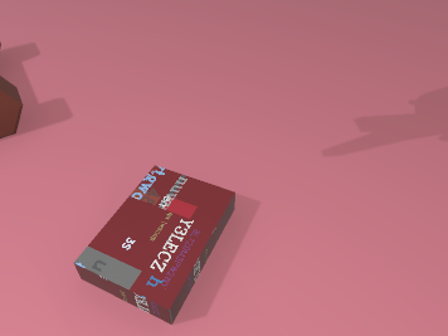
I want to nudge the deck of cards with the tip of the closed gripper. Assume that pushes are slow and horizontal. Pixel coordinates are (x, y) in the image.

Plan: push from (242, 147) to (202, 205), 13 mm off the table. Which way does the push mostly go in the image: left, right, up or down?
down

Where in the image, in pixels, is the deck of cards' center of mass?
(162, 233)

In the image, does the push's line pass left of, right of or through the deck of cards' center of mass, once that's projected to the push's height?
Right of it

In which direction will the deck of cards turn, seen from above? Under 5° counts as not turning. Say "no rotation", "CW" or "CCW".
CW
